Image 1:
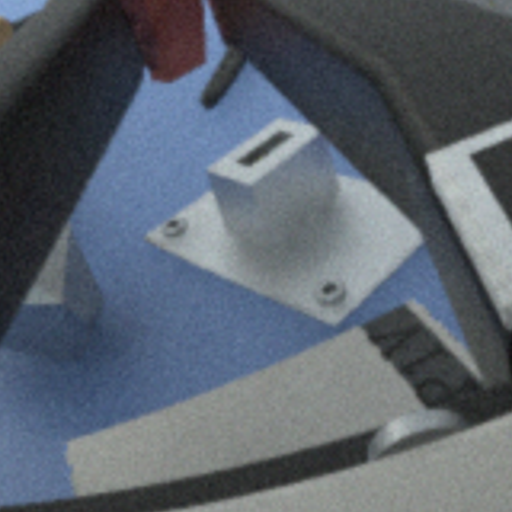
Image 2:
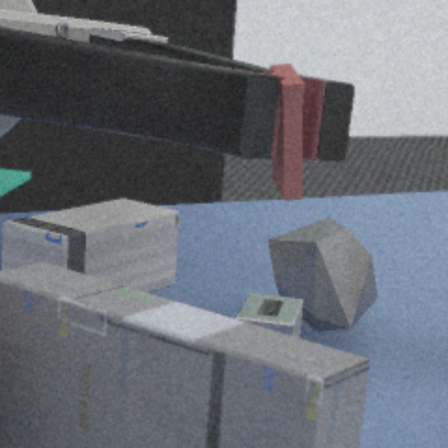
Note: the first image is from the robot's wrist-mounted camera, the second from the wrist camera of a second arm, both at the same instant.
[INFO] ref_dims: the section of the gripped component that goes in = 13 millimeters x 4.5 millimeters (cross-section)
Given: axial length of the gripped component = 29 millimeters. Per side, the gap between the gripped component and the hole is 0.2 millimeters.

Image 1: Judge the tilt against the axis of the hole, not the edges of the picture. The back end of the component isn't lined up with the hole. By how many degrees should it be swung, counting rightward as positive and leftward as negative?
-13.0°
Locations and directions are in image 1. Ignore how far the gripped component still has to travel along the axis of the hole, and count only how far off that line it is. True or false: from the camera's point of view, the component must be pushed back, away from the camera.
True
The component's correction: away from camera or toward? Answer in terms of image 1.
Away from the camera.
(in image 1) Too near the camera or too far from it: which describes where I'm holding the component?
Too near the camera.
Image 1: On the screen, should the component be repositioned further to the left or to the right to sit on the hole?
It should be repositioned further to the right.
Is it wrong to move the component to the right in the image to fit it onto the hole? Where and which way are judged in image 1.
No
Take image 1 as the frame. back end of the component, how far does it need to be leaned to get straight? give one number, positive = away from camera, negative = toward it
-4.5°
